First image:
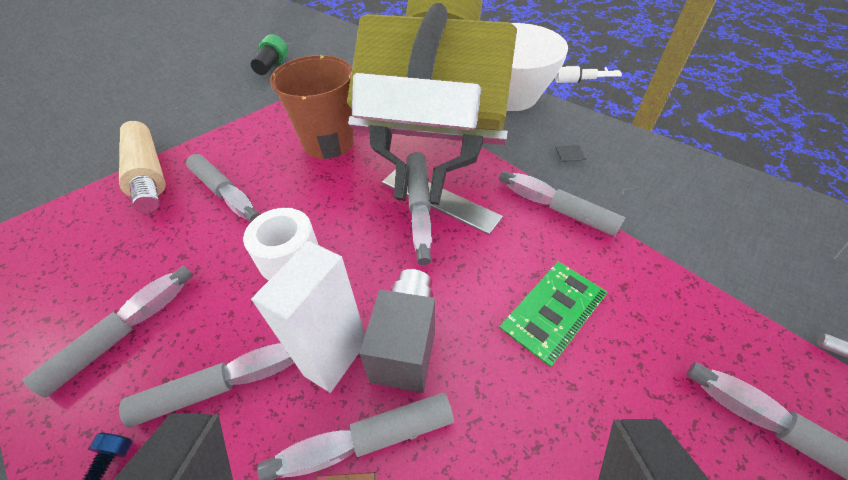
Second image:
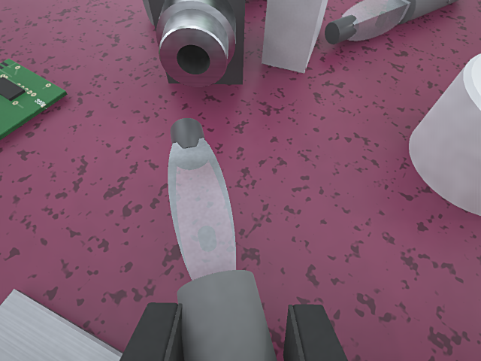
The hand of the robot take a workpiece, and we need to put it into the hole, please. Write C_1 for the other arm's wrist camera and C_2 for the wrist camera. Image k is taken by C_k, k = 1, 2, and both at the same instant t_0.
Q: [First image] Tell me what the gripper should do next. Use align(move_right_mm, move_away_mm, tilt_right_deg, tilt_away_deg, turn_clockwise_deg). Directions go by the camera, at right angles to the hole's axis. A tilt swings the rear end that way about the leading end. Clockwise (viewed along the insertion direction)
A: align(-2.5, -7.9, 15, 1, 0)
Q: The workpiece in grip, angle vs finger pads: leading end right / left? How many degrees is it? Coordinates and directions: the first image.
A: right, 14°
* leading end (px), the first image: (424, 261)
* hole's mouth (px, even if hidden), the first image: (415, 279)
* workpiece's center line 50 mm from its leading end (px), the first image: (419, 198)
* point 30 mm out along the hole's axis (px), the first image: (425, 237)
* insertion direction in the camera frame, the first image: [-0.19, 0.76, -0.62]
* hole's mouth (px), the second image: (193, 60)
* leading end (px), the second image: (186, 129)
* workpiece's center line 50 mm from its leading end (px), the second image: (226, 336)
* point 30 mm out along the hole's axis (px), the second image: (180, 144)
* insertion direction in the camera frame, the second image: [0.01, -0.85, 0.53]
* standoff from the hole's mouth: 18 mm
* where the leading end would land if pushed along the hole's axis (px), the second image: (193, 84)
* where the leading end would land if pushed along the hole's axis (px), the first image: (418, 287)
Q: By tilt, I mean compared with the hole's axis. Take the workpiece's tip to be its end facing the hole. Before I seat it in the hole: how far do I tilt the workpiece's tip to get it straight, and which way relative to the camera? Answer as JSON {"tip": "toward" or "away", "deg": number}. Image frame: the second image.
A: {"tip": "toward", "deg": 7}
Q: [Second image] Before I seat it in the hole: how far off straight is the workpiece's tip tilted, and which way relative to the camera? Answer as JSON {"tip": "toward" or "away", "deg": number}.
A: {"tip": "away", "deg": 7}
